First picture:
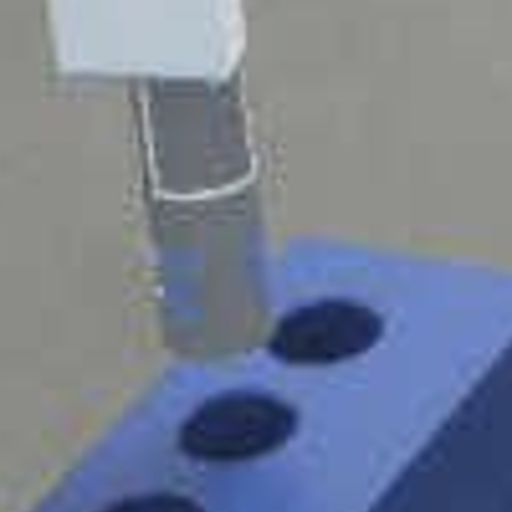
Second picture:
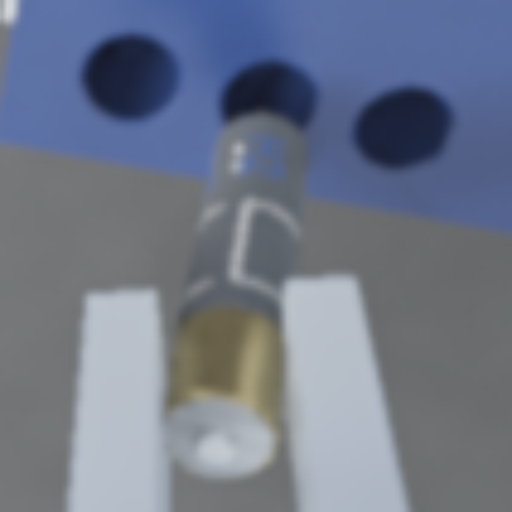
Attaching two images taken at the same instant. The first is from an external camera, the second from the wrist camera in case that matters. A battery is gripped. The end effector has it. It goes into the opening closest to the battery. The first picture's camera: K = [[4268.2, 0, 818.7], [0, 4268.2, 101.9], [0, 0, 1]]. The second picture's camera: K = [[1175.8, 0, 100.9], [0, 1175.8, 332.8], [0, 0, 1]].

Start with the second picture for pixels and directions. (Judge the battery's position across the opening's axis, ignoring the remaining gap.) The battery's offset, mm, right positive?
-1 mm
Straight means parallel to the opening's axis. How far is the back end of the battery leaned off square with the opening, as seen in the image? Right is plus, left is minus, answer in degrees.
-9°
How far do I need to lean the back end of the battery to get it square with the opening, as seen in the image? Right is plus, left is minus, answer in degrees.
9°
